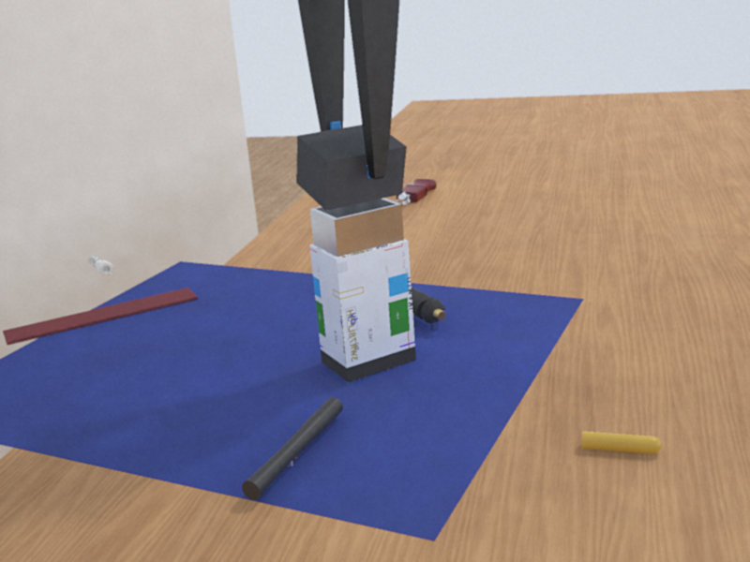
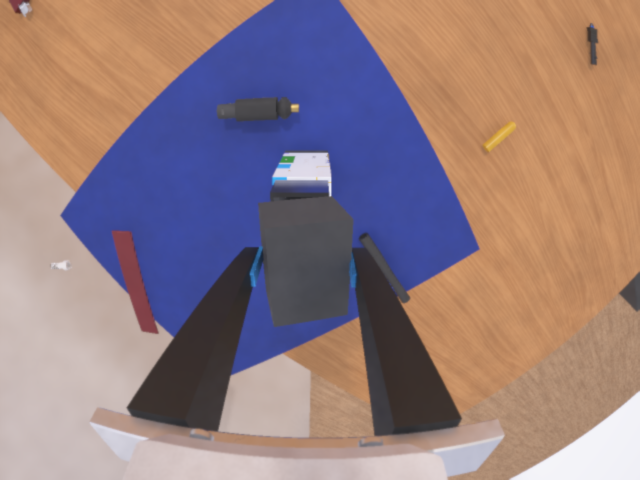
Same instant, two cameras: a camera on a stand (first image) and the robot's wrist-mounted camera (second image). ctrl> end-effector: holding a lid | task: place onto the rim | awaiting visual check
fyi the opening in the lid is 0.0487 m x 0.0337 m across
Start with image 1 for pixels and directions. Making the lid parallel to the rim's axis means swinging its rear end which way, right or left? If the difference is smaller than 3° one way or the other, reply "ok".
left
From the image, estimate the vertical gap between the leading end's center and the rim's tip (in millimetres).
11.6 mm
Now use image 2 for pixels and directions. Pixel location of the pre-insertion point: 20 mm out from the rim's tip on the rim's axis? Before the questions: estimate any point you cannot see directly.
(298, 248)
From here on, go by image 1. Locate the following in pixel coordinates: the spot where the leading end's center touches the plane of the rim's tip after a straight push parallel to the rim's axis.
(350, 207)
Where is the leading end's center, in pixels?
(349, 188)
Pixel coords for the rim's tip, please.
(355, 206)
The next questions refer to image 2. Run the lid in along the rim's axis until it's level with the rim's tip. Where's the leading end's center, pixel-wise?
(298, 236)
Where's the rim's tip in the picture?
(300, 231)
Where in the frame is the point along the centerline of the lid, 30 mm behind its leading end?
(309, 274)
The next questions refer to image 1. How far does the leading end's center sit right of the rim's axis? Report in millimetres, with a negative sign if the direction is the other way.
-3.0
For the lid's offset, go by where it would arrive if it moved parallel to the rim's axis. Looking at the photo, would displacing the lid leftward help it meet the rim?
No
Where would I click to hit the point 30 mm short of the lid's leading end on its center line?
(351, 144)
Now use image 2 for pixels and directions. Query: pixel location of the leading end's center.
(297, 245)
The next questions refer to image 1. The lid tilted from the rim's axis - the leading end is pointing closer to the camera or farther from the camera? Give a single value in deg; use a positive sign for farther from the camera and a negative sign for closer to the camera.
13
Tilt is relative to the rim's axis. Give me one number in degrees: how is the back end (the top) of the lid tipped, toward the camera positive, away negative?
+13°
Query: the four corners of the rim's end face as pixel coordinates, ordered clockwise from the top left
(309, 209), (375, 194), (401, 204), (334, 219)
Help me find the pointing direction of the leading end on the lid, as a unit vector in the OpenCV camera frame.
[-0.07, 0.84, 0.54]
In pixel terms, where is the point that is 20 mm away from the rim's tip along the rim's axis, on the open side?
(352, 175)
